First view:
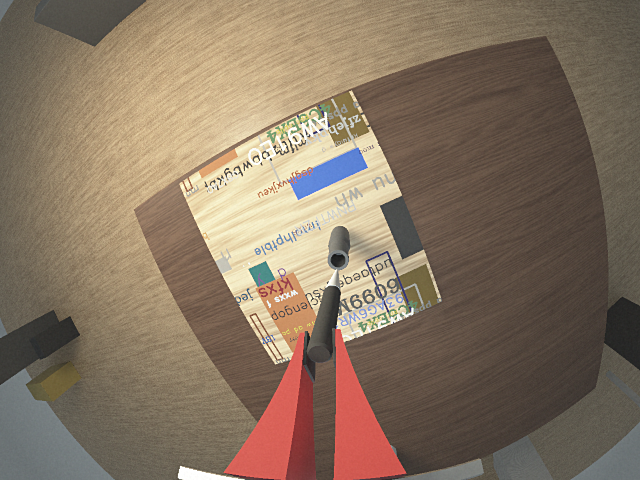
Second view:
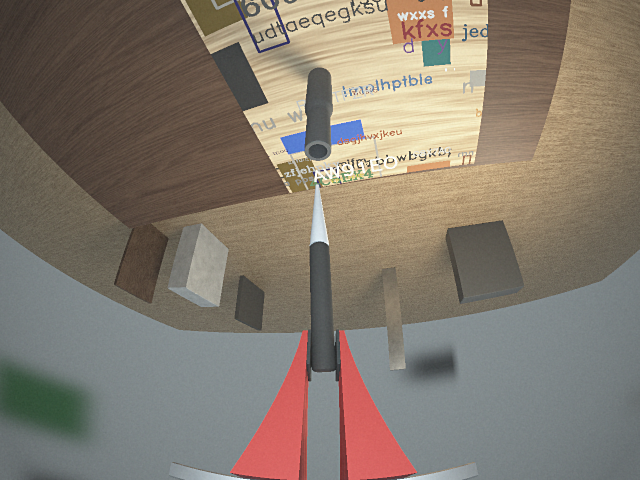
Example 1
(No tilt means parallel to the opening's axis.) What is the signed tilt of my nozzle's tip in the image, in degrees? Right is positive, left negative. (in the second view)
-2°

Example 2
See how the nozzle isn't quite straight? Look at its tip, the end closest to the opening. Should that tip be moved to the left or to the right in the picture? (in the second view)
Right
